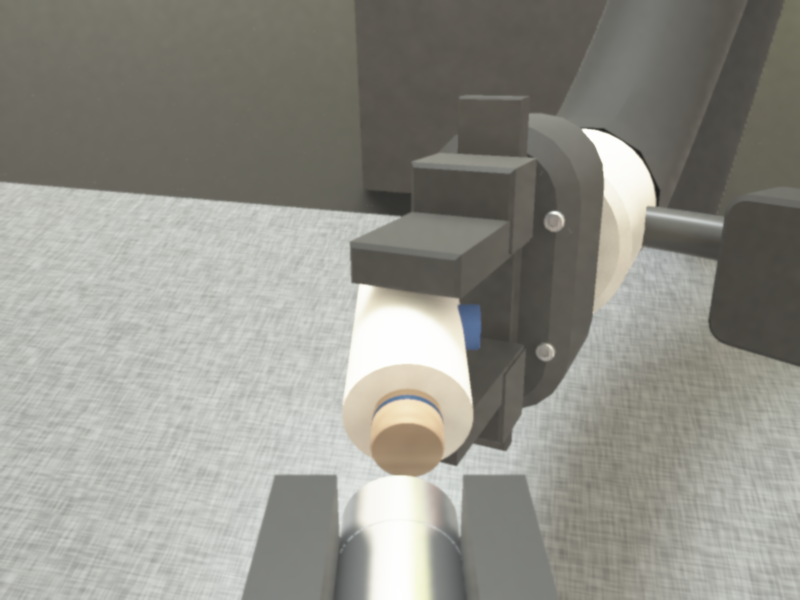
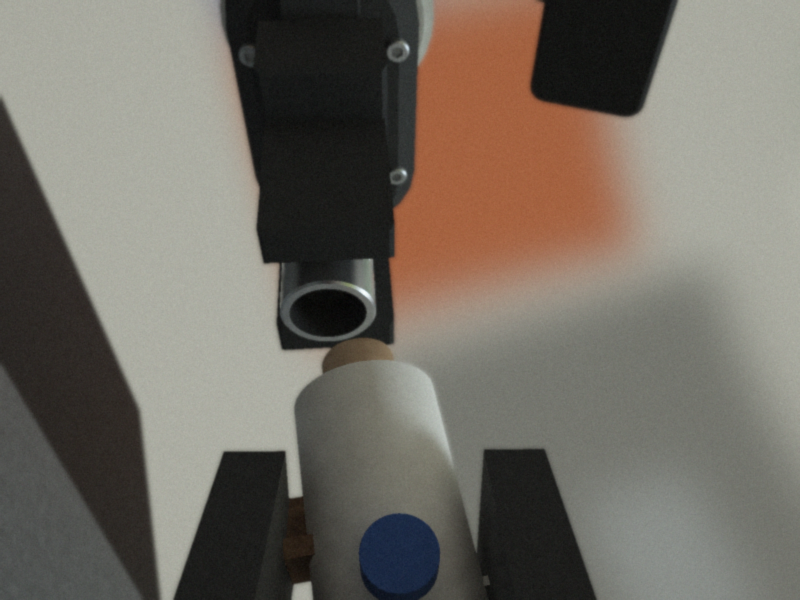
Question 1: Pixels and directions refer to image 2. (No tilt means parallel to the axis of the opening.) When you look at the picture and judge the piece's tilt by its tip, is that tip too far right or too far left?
The tip is too far left.

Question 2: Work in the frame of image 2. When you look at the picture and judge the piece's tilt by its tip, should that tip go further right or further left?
The tip should go further right.

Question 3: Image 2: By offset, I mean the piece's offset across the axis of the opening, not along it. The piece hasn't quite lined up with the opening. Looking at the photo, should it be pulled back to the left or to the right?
It should be pulled back to the left.

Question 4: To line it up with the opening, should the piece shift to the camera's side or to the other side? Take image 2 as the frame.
the other side

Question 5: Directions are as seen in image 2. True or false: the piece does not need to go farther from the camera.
False
